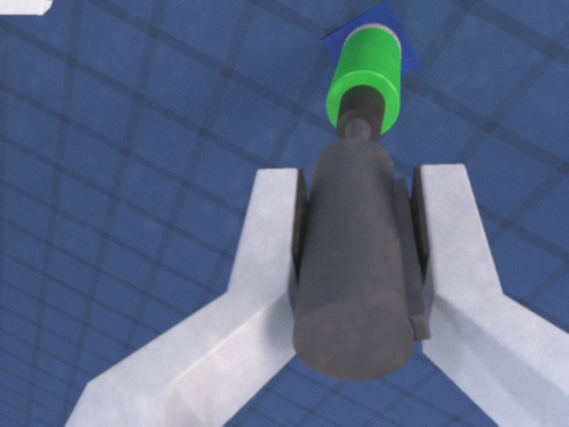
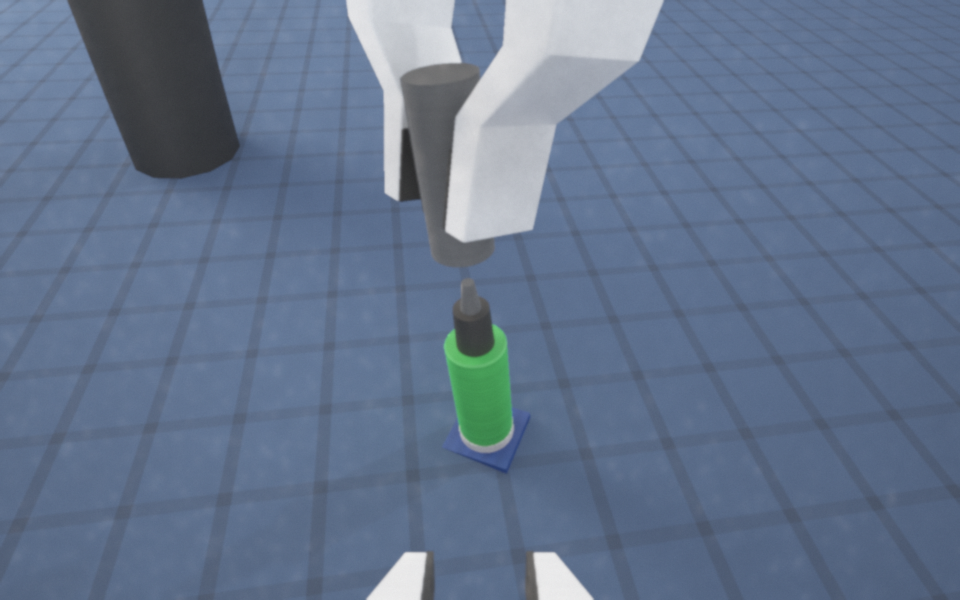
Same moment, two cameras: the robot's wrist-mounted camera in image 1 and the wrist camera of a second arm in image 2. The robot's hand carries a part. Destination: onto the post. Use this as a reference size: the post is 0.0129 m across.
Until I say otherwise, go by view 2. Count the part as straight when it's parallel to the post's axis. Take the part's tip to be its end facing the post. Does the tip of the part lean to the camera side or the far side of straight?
It leans to the camera side, by 5.4°.
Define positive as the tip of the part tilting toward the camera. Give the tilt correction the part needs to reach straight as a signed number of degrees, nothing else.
-5.4
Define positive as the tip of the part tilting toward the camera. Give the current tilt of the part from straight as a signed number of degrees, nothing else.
5.4
